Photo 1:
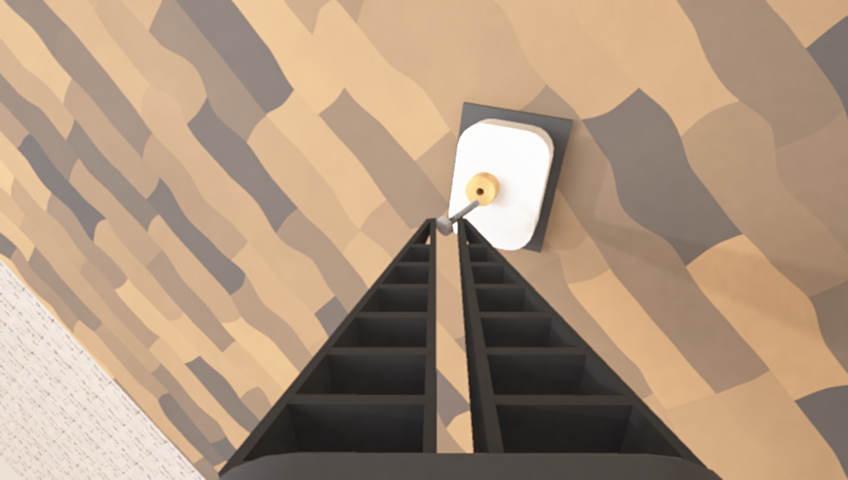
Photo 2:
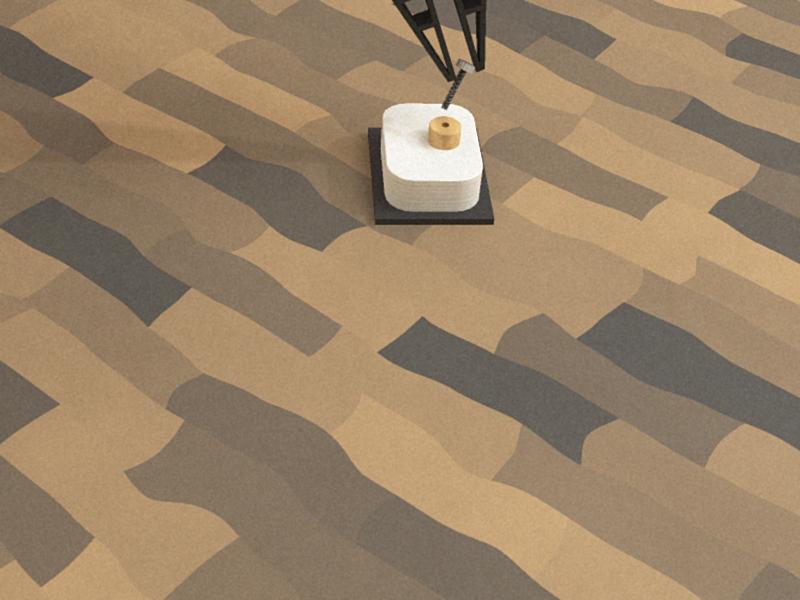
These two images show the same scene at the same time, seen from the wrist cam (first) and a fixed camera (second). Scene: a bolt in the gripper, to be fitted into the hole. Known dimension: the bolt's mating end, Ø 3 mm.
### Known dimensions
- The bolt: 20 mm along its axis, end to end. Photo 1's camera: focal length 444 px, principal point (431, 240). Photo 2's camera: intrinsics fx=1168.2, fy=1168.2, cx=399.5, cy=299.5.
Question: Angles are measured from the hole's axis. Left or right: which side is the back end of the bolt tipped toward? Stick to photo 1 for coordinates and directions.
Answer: Left
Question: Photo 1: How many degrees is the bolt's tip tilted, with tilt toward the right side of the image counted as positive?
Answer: 27°
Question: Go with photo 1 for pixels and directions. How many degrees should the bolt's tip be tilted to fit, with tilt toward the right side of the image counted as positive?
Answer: -27°
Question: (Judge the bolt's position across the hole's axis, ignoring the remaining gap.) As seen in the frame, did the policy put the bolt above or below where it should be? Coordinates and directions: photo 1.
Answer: Below
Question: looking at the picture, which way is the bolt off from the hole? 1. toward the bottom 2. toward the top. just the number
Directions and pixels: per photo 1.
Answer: 1
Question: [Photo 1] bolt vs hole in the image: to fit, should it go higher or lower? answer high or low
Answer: high
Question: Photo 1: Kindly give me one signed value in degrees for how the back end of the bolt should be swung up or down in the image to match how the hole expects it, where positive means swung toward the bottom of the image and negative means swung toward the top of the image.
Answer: -17°
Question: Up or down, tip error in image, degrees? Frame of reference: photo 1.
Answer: Up 17°
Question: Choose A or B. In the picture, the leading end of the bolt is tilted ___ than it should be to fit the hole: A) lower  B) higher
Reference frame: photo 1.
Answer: B
